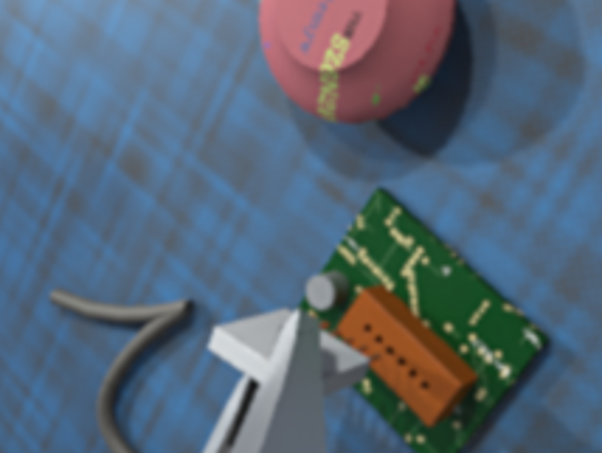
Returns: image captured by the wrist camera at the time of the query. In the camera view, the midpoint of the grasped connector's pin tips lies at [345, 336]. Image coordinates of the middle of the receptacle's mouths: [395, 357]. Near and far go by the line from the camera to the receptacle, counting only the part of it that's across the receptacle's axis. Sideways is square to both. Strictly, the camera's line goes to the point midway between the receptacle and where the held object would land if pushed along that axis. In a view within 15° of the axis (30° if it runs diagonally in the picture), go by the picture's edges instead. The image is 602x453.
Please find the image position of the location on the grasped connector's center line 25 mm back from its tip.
[271, 361]
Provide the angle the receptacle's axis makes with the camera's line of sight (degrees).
32°
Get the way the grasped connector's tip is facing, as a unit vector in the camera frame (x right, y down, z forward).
[0.48, -0.01, 0.88]
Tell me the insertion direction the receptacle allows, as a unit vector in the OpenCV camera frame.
[0.48, -0.01, 0.88]
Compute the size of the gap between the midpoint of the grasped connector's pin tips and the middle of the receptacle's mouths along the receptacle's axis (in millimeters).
8 mm
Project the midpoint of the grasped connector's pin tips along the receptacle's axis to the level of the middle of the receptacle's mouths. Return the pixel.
[366, 329]
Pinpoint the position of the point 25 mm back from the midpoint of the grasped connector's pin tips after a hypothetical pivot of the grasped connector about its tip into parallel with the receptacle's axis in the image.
[271, 361]
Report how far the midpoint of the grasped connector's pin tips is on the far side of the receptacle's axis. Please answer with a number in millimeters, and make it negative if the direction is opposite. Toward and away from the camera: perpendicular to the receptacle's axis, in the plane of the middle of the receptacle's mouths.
5
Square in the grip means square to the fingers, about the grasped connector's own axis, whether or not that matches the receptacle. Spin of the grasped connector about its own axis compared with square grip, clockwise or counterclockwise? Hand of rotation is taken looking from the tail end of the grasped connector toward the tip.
Counterclockwise
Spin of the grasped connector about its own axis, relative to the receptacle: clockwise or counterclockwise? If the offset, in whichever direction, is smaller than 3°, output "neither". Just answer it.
Counterclockwise
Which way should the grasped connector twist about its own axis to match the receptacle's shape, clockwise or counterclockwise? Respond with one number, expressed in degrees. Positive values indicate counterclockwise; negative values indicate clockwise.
-15
